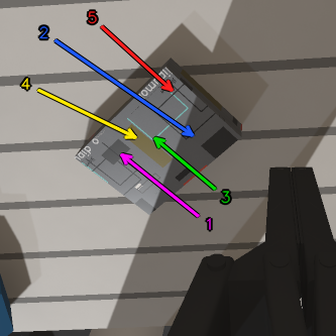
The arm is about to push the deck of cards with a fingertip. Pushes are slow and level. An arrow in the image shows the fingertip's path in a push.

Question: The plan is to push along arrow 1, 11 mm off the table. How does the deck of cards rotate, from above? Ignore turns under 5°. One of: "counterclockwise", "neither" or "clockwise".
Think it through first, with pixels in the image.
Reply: The push goes from (197, 215) to (122, 155).
In the image, it goes mostly left.
The center of mass is at (159, 140).
The push's line passes below the center of mass.
Pushing left, below the center of mass, turns it clockwise.
Answer: clockwise
